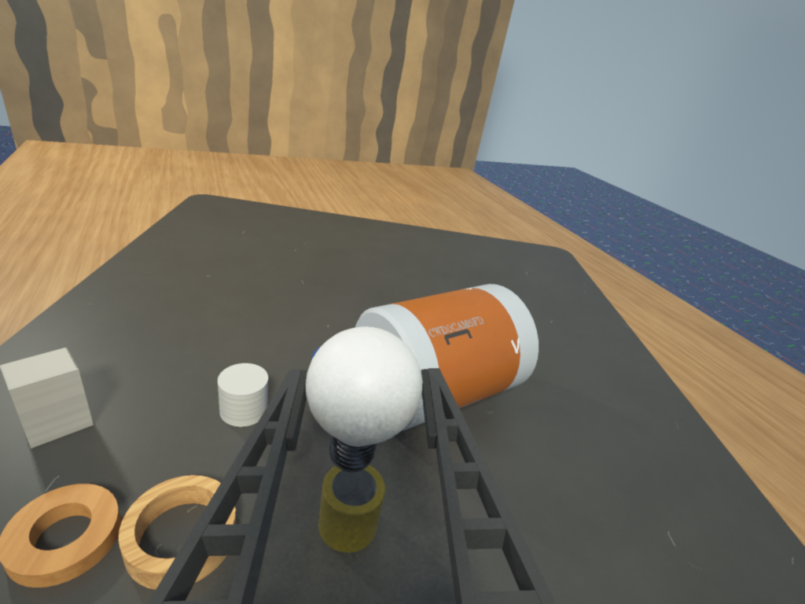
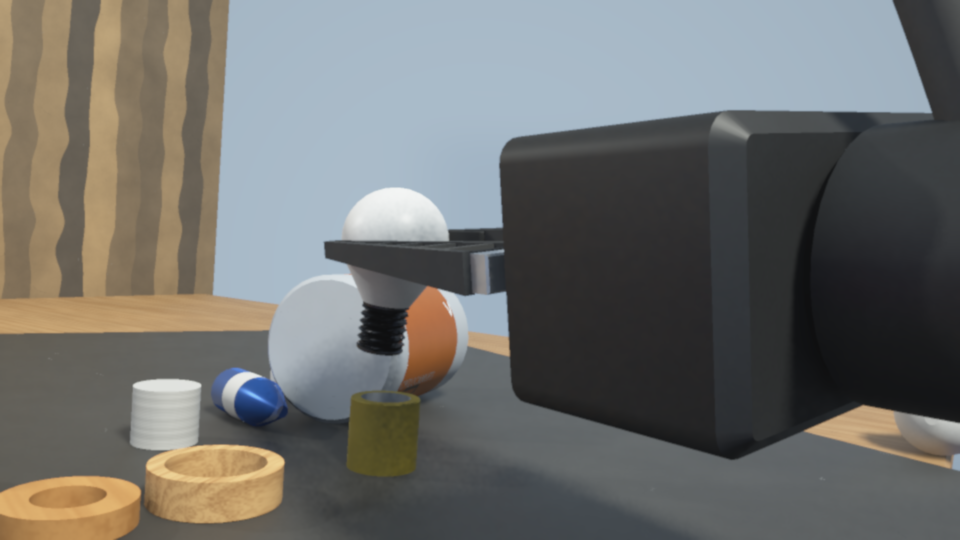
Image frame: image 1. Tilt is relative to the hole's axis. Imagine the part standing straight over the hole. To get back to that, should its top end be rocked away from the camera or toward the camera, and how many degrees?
Away from the camera, 8 degrees.

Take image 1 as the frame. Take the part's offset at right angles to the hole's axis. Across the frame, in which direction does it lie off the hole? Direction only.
left

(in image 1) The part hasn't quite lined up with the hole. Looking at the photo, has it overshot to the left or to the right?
It has overshot to the left.

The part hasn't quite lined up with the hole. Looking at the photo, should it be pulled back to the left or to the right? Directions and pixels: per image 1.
It should be pulled back to the right.

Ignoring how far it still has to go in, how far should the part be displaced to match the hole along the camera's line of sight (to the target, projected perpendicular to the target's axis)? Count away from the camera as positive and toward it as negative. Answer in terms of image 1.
-1 mm
